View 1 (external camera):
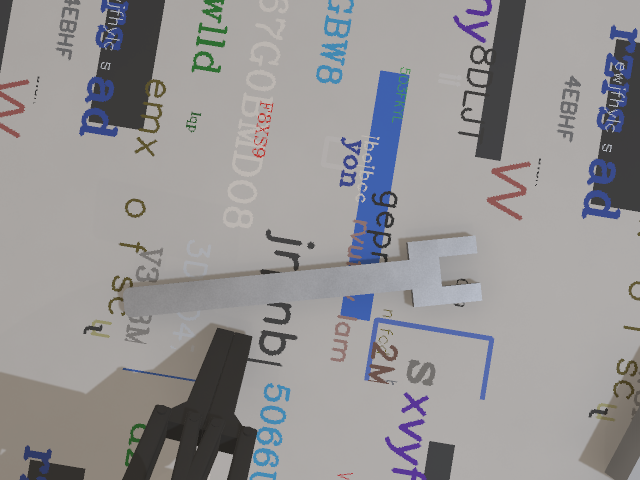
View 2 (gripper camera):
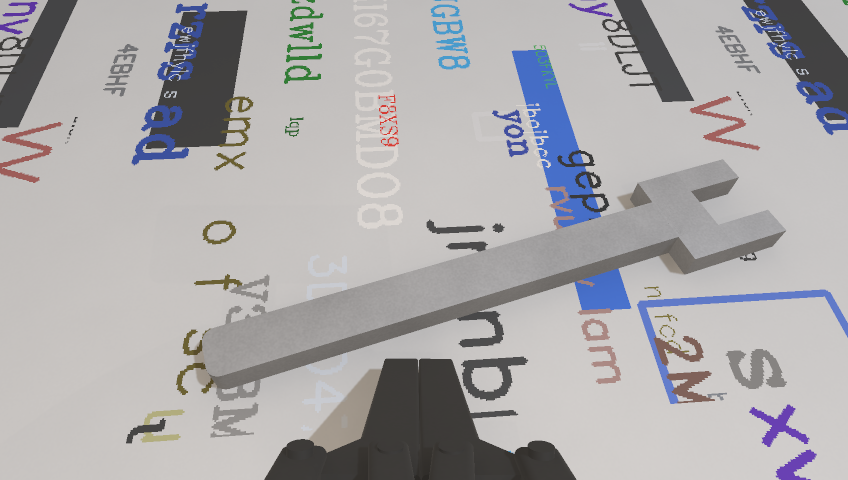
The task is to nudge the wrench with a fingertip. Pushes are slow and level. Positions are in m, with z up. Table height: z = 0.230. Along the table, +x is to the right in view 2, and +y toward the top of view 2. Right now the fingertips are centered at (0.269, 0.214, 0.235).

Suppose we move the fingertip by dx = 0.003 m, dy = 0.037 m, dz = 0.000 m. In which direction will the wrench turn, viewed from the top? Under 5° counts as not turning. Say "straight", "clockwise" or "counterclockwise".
clockwise
